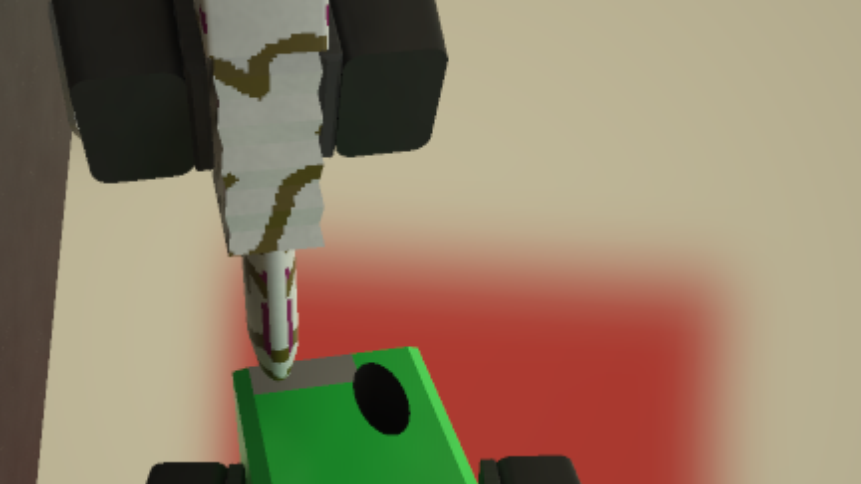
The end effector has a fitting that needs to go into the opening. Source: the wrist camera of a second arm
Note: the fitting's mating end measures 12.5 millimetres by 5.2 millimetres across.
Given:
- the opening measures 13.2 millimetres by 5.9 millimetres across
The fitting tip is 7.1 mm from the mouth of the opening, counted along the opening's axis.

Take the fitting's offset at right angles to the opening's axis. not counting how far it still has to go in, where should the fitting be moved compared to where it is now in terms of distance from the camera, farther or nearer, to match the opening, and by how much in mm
farther, 1 mm
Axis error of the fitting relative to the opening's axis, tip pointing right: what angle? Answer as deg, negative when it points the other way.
-0.4
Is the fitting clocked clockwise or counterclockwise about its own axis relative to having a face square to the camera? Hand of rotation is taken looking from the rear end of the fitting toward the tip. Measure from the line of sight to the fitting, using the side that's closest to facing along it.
Counterclockwise
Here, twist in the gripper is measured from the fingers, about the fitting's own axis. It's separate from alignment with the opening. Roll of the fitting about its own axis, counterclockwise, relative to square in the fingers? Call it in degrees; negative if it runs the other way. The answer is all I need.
-0.1
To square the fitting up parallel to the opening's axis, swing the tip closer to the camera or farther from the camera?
Closer
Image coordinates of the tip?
[273, 354]
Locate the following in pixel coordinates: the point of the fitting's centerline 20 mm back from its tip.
[264, 193]
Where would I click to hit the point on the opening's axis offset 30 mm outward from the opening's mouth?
[386, 156]
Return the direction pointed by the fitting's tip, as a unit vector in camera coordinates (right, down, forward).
[-0.02, 0.79, 0.62]
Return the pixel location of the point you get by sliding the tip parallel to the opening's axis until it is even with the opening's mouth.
[276, 404]
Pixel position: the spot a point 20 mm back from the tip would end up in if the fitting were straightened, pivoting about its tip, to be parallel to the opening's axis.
[263, 190]
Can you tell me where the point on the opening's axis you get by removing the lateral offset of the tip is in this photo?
[382, 347]
